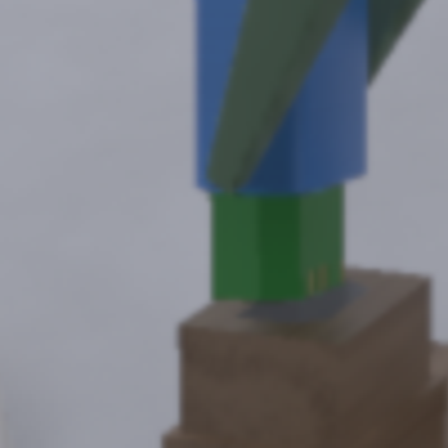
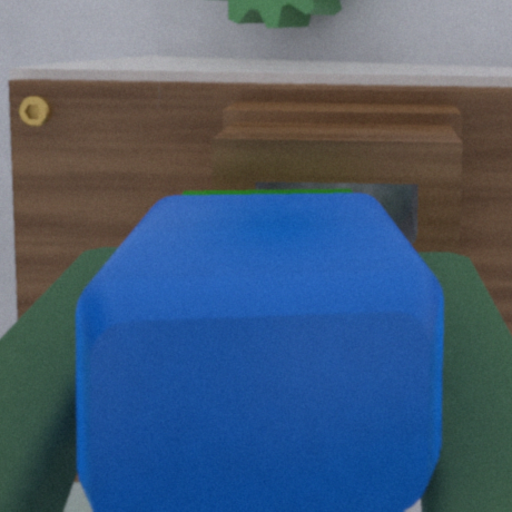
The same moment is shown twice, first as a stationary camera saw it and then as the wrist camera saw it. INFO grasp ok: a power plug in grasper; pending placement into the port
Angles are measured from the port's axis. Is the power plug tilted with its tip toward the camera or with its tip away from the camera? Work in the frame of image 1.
It's tilted 9° with its tip toward the camera.

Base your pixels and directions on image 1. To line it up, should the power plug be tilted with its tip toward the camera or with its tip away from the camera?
Tilt it 9° with its tip away from the camera.

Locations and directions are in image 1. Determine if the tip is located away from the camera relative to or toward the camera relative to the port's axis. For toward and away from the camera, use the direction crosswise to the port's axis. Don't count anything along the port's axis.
Toward

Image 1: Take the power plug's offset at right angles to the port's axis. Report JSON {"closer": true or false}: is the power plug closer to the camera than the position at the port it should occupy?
{"closer": true}
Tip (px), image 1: (283, 290)
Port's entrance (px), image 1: (308, 299)
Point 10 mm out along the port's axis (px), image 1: (308, 236)
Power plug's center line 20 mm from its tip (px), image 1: (282, 157)
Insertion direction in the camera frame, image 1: [-0.04, 0.97, 0.25]
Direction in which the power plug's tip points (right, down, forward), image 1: [-0.01, 0.99, 0.10]
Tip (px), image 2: (268, 234)
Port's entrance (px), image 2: (336, 227)
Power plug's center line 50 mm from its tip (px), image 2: (265, 397)
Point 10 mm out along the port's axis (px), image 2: (332, 249)
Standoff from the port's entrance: 4.1 mm
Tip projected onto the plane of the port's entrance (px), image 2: (272, 226)
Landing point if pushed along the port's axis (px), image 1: (283, 316)

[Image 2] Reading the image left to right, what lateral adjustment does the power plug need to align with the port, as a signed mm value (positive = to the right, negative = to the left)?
+9.0 mm

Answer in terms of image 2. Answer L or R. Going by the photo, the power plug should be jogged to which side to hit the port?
R
